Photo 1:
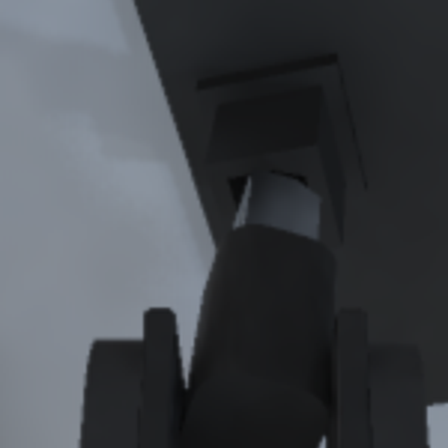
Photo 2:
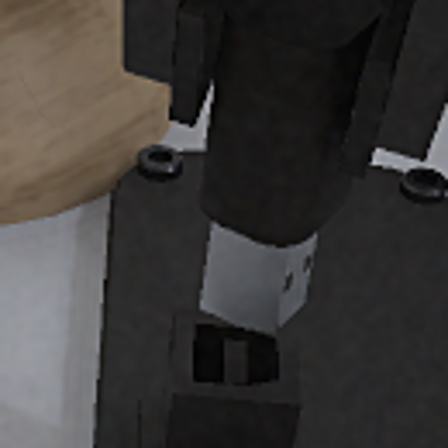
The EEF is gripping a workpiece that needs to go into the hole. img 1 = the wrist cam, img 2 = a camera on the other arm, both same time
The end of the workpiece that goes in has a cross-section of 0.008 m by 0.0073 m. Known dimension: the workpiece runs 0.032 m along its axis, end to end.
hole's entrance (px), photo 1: (274,207)
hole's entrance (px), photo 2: (236,355)
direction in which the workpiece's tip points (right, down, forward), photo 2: [-0.04, 0.74, 0.67]
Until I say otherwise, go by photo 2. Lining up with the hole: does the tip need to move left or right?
left
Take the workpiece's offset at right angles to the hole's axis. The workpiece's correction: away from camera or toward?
Toward the camera.
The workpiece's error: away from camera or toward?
Away from the camera.
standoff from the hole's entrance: 4.4 mm
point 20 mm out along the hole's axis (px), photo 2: (265,179)
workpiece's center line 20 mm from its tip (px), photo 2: (285,127)
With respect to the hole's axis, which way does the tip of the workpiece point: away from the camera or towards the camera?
away
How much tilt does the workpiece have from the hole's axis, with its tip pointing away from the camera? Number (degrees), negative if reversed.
2
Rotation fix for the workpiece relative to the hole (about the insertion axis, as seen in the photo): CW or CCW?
CCW
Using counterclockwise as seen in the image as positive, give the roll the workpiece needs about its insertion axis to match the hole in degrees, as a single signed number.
30
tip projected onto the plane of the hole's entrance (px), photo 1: (280,185)
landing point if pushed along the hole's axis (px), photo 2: (248,340)
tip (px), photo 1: (277,208)
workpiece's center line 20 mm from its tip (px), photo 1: (262,337)
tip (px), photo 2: (254,304)
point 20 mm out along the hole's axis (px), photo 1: (258,325)
